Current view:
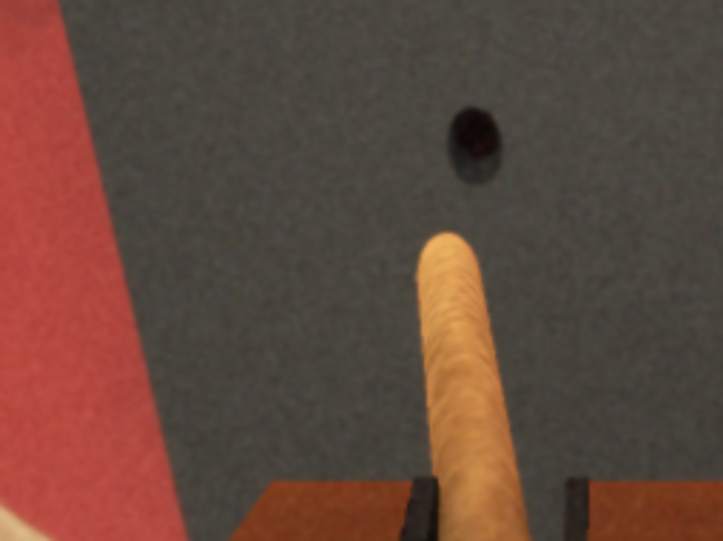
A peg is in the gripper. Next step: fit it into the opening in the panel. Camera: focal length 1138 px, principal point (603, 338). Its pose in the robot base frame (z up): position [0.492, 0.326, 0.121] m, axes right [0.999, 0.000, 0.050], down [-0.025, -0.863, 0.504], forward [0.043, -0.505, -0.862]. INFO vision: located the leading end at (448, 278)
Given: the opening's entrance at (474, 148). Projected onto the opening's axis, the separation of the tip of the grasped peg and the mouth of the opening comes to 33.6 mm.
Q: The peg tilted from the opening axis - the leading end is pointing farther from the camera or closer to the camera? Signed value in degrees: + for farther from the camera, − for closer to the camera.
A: 3

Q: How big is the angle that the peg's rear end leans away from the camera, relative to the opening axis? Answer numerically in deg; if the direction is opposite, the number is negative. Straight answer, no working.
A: -3

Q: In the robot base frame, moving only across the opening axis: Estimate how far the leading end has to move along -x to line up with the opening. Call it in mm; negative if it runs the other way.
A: 0

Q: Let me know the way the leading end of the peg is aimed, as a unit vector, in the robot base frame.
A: [-0.13, -0.03, -0.99]

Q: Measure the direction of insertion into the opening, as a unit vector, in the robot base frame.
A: [0.00, 0.00, -1.00]

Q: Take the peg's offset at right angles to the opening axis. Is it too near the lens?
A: Yes

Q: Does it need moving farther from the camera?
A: Yes.

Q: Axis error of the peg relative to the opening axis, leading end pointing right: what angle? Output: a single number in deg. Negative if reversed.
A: -7

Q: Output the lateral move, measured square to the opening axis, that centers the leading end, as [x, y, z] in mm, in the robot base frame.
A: [0.1, -3.0, 0.0]

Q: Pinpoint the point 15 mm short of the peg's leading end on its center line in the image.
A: (463, 385)

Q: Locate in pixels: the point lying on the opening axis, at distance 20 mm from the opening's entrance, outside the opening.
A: (463, 235)

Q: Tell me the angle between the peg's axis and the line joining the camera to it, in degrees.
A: 26

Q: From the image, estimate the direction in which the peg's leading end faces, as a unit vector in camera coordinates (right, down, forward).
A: [-0.18, -0.48, 0.86]

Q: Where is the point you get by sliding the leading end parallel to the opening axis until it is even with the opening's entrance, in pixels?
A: (472, 118)

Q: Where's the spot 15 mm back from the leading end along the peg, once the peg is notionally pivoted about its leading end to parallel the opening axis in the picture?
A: (431, 393)
